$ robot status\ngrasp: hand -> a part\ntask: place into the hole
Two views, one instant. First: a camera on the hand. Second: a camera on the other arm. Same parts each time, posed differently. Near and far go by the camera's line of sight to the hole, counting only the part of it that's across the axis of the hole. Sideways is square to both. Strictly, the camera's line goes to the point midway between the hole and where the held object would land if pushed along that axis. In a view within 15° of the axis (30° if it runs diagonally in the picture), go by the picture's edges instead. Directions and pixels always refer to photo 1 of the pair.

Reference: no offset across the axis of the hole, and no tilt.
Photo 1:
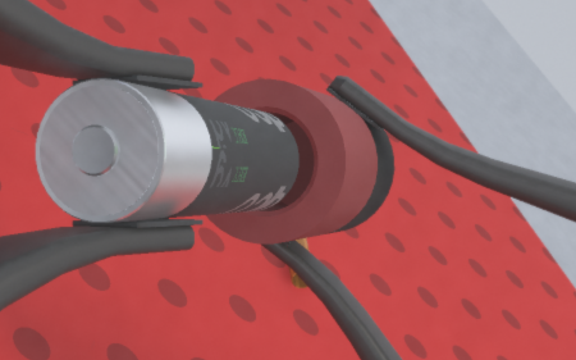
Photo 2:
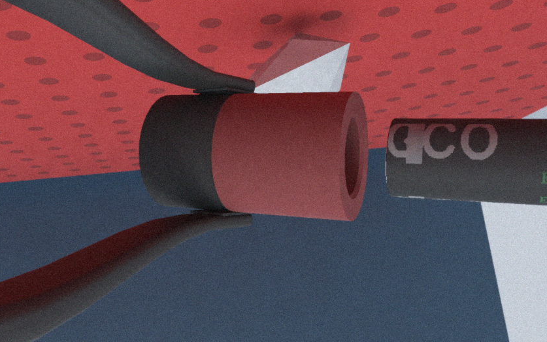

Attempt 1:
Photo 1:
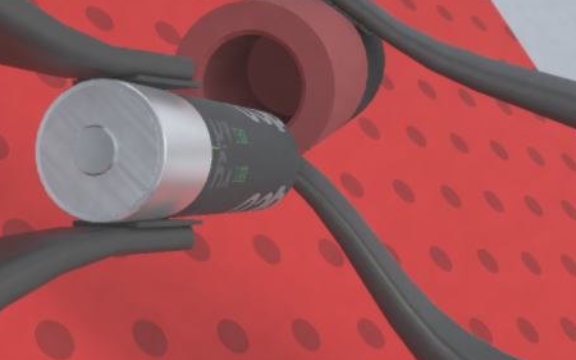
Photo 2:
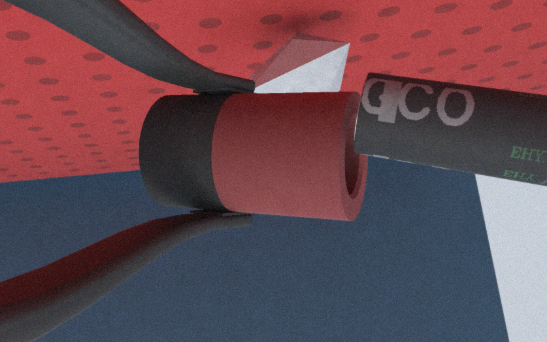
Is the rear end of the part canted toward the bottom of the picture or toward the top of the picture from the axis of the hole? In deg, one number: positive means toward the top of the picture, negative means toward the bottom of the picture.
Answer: +10

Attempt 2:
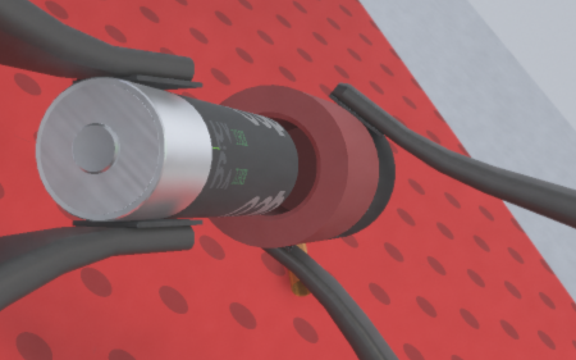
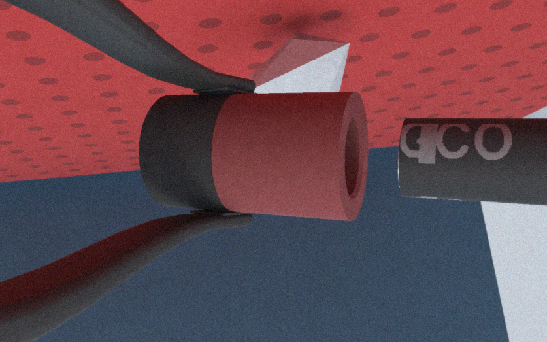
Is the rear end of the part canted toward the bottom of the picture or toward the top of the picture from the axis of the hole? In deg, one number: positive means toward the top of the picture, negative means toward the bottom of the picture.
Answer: 0
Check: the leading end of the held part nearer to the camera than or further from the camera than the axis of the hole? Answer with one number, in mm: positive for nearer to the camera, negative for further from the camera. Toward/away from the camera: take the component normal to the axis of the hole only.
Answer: 0

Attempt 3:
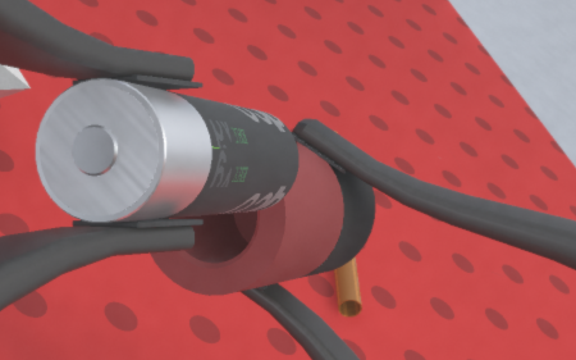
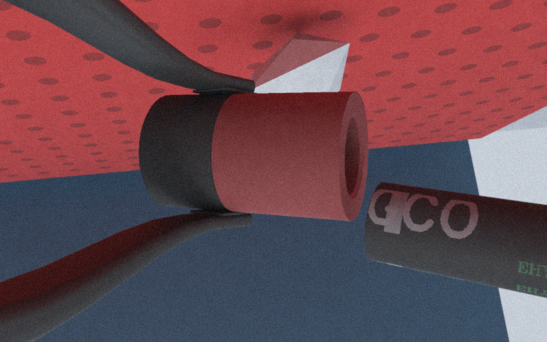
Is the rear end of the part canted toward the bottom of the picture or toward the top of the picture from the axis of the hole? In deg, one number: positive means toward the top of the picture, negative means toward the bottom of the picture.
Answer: 0
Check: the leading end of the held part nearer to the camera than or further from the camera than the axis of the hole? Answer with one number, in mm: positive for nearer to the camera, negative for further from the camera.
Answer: +12

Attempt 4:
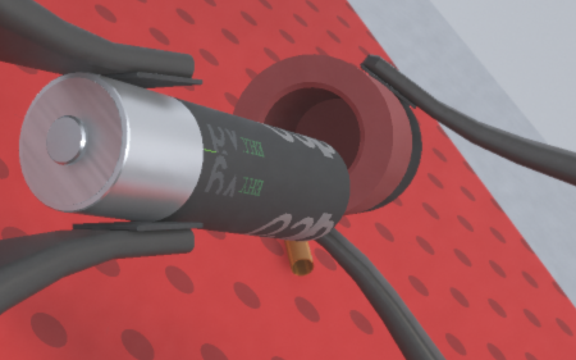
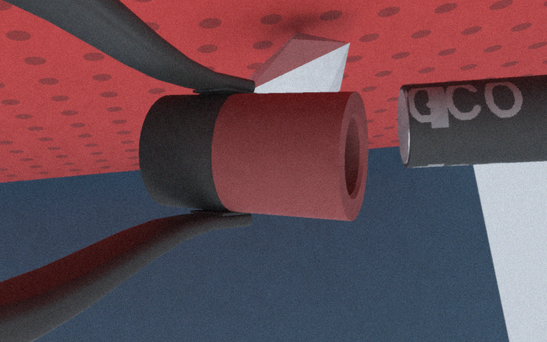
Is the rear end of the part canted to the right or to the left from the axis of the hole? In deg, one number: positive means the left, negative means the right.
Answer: +15
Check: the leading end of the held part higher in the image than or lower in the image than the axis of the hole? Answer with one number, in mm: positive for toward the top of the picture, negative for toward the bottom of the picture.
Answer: -10

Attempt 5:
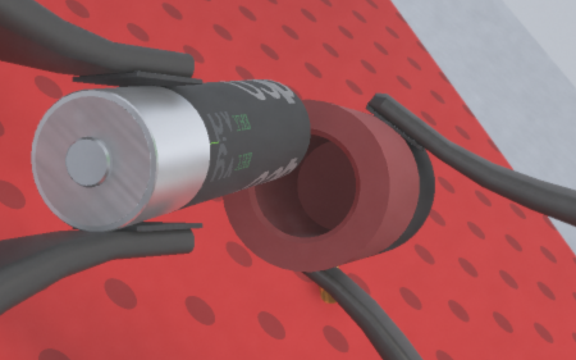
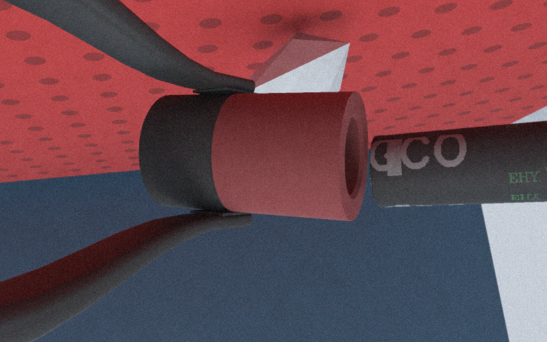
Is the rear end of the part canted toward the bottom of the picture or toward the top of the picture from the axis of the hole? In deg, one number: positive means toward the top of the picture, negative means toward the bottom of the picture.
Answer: -6
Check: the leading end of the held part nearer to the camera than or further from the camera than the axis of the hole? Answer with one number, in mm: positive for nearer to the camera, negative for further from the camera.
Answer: -7
